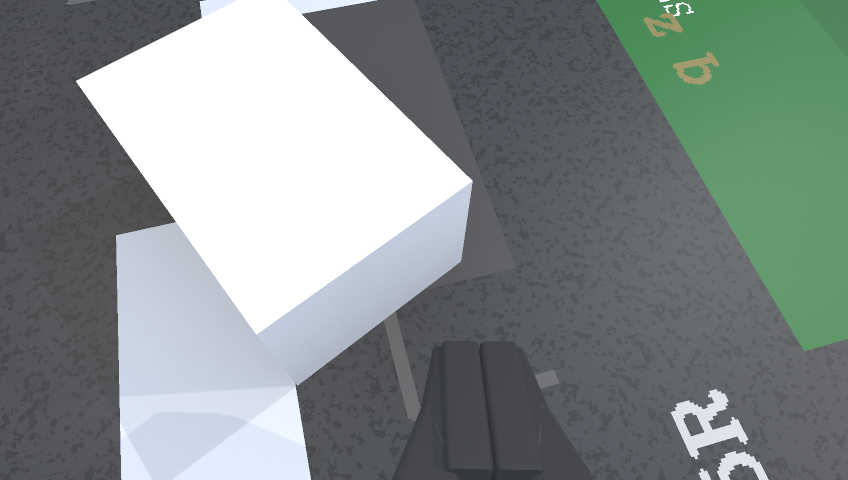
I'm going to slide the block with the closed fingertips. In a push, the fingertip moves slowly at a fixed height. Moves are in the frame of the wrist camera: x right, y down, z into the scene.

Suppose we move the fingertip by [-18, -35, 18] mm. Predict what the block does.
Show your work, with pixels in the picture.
The push goes from [476, 385] to [386, 205].
In the picture, it goes mostly up.
The center of mass is at [283, 178]. Projected to the push's height, it's at [271, 147].
The push's line passes right of the center of mass.
Pushing up, right of the center of mass, turns it counterclockwise.
Answer: It slides, and turns counterclockwise by about 10° (seen from above).
